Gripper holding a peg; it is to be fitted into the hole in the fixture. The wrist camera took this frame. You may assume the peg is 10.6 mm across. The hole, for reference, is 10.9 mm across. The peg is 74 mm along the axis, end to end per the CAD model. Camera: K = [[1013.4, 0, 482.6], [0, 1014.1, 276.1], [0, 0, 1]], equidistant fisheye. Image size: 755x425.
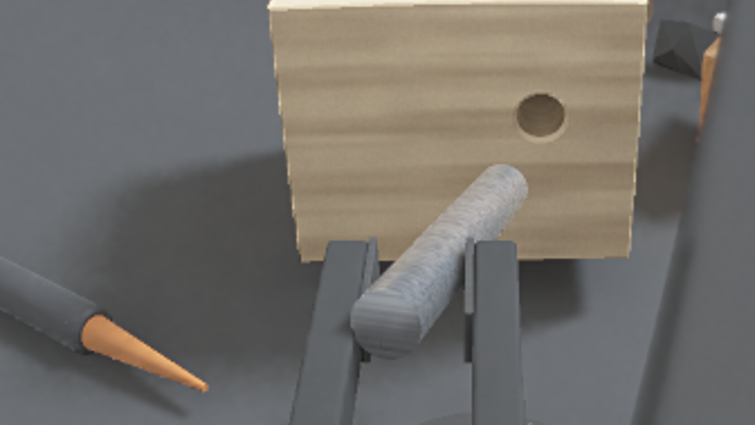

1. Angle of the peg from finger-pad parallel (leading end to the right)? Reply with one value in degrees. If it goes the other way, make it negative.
14
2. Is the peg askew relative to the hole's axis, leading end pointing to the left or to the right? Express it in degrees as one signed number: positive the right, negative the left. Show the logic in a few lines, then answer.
Leading end at (502, 188)
50 mm back along its center line: (433, 269)
If it were straight, that would be at (507, 344)
The difference has a component of 67.2 px to the left
At about 6.09 px/mm, that's 67.2 / 6.09 = 11.0 mm
Its rear end leans asin(11.0 / 50) = 13° that way, so its leading end points to the right
So: 13
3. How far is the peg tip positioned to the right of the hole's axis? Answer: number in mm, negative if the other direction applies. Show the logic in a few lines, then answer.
Leading end at (502, 188), hole at (541, 117)
Gap along the axis ≈ 23.8 mm
Pushed straight in, it lands at (500, 134)
Its miss has a component of 41.2 px to the left
Scale that way ≈ 4.43 px/mm
Offset = 41.2 / 4.43 = 9.3 mm
So: -9.3
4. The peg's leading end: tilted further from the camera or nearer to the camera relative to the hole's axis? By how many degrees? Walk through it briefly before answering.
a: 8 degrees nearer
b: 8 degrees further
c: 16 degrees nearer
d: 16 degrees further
Leading end at (502, 188)
50 mm back along its center line: (433, 269)
If it were straight, that would be at (507, 344)
The difference has a component of 67.4 px nearer to the camera
At about 4.84 px/mm, that's 67.4 / 4.84 = 13.9 mm
Its rear end leans asin(13.9 / 50) = 16° that way, so its leading end points further from the camera
So: d
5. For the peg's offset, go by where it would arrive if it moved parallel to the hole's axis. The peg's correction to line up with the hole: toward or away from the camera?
Toward
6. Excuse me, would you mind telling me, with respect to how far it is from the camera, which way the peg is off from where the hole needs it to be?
Too far from the camera
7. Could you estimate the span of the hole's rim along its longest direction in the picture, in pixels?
48 px
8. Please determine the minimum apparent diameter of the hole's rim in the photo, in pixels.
43 px
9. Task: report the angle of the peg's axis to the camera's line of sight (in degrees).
20 degrees
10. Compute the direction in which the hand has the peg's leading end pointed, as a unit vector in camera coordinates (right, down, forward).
[0.24, -0.34, 0.91]
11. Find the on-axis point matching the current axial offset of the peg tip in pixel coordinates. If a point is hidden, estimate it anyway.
(546, 170)
